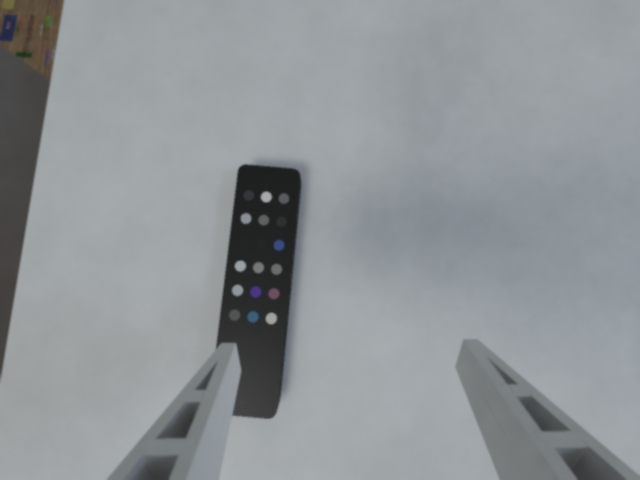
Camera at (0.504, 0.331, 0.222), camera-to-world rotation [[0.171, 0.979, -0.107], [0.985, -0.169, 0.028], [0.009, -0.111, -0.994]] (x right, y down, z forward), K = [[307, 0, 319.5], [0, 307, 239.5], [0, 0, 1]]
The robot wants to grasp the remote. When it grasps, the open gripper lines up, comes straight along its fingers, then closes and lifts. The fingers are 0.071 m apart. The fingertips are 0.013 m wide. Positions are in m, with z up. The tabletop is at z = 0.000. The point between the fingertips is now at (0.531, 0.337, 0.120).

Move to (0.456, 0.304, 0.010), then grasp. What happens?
It's held firmly, and lifts cleanly.

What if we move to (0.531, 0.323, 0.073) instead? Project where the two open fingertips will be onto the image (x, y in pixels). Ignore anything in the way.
(236, 335) and (386, 333)

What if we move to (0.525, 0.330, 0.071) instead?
(249, 318) and (397, 316)

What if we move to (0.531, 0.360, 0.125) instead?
(309, 348) and (540, 344)

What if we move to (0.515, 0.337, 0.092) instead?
(249, 299) and (420, 296)
